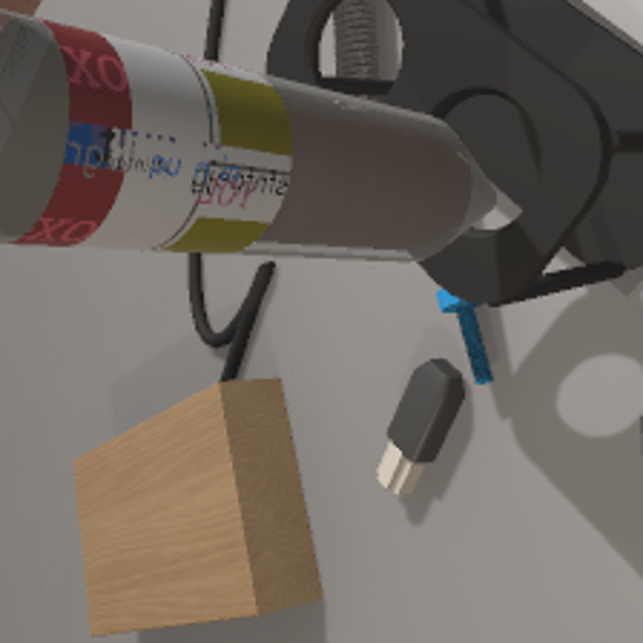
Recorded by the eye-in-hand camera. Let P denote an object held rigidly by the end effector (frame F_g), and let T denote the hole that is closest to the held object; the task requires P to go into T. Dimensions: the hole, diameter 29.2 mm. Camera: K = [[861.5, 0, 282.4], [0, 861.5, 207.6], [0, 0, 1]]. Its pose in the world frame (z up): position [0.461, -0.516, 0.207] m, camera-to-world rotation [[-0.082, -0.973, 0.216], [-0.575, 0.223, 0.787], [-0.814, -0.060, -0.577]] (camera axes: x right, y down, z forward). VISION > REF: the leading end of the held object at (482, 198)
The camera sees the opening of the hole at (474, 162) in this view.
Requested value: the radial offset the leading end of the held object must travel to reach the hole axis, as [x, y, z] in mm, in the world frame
[8.1, 3.2, 1.6]

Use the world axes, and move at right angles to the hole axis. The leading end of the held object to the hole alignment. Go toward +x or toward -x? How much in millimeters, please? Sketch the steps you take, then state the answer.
Move toward the bottom of the picture ≈ -7.4 mm, along [-0.97, 0.20, -0.12]
Move further from the camera ≈ 4.8 mm, along [0.19, 0.97, 0.14]
x: -7.4 × -0.97 + 4.8 × 0.19 = 8.1 mm
=> 8.1 mm +x

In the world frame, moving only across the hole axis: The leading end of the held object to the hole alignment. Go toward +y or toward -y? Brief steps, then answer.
Move toward the bottom of the picture ≈ -7.4 mm, along [-0.97, 0.20, -0.12]
Move further from the camera ≈ 4.8 mm, along [0.19, 0.97, 0.14]
y: -7.4 × 0.2 + 4.8 × 0.97 = 3.2 mm
=> +y

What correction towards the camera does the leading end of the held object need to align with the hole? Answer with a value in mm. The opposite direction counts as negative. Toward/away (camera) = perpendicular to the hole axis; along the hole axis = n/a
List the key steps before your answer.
Tip at (482, 198), hole at (474, 162)
Gap along the axis ≈ 5.2 mm
Pushed straight in, it lands at (496, 197)
Its miss has a component of 19.8 px nearer to the camera
Scale that way ≈ 4.1 px/mm
Offset = 19.8 / 4.1 = 4.8 mm
=> -4.8

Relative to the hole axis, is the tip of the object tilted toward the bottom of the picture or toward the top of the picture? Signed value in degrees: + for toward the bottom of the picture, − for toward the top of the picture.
7

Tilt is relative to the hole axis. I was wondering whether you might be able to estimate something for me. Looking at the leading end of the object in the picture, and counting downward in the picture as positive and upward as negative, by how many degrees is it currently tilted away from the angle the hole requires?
+7°

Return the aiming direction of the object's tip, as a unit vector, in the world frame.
[0.02, 0.16, -0.99]

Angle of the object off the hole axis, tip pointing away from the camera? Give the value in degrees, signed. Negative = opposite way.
1

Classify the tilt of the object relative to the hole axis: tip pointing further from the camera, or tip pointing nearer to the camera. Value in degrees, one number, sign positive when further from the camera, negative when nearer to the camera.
1

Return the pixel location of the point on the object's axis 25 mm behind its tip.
(406, 187)

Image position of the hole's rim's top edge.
(470, 94)

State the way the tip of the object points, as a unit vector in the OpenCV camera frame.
[0.71, 0.07, 0.70]

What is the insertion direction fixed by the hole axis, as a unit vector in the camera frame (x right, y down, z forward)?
[0.73, -0.06, 0.69]

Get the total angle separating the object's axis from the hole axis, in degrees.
7
